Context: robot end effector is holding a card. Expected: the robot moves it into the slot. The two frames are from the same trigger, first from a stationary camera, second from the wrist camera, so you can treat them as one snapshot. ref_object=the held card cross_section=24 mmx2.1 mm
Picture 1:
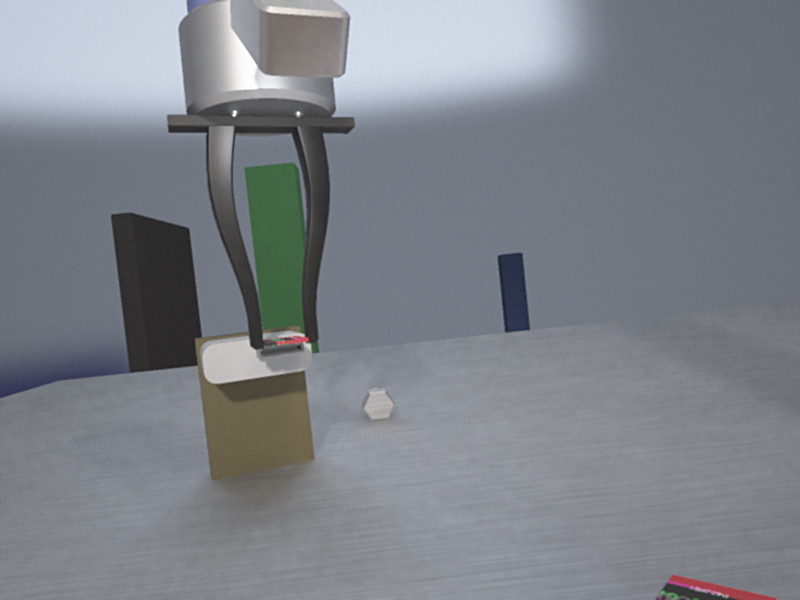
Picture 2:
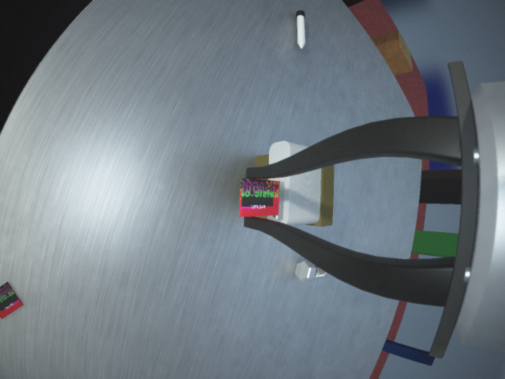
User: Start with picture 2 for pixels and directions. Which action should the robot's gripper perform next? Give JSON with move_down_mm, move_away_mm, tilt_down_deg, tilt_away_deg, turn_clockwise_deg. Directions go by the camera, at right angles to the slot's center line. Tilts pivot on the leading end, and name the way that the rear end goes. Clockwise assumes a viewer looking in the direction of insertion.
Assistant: {"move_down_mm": 1.6, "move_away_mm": 6.8, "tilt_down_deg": 0, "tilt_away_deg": 1, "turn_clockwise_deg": -1}
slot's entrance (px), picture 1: (281, 350)
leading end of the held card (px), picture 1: (277, 339)
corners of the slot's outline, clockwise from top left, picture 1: (260, 351), (300, 345), (301, 349), (260, 355)
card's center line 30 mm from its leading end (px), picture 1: (286, 342)
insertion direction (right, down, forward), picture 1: [-0.35, 0.01, 0.94]
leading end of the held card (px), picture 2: (278, 198)
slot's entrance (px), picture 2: (274, 200)
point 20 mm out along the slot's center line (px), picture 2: (252, 200)
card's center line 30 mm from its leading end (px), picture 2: (243, 197)
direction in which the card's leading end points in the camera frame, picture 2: [0.79, 0.04, 0.61]
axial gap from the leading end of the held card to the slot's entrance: 2.6 mm
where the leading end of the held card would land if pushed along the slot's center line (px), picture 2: (281, 198)
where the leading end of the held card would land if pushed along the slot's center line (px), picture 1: (276, 339)
